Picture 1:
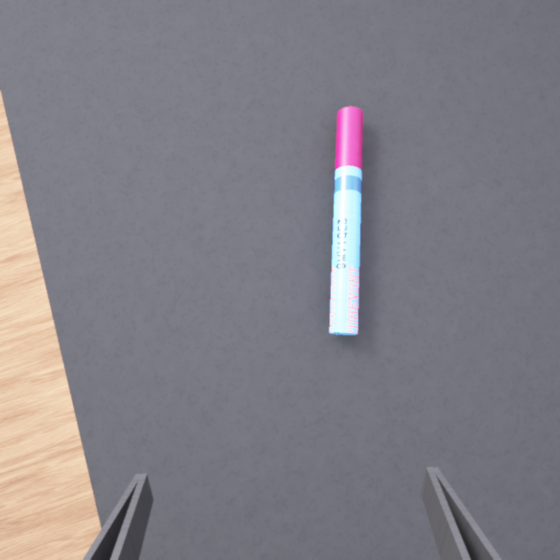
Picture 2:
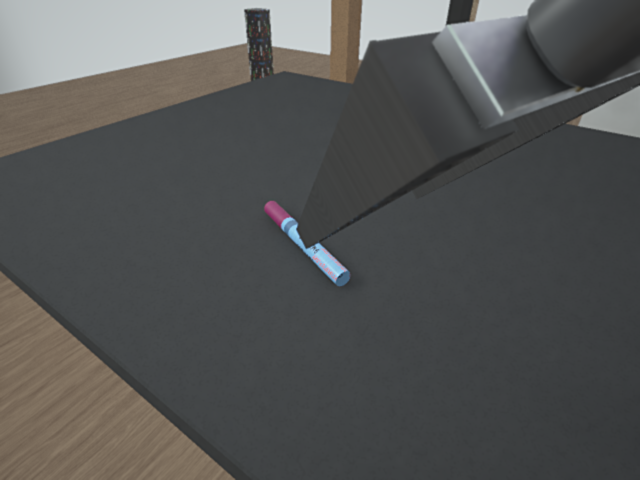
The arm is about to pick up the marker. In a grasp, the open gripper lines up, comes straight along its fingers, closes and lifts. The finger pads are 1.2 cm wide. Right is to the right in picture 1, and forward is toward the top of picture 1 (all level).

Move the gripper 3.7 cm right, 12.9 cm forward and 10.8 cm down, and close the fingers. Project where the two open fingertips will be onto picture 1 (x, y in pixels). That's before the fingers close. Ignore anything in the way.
(278, 209) and (413, 206)

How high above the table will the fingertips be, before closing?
0.9 cm

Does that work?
Yes
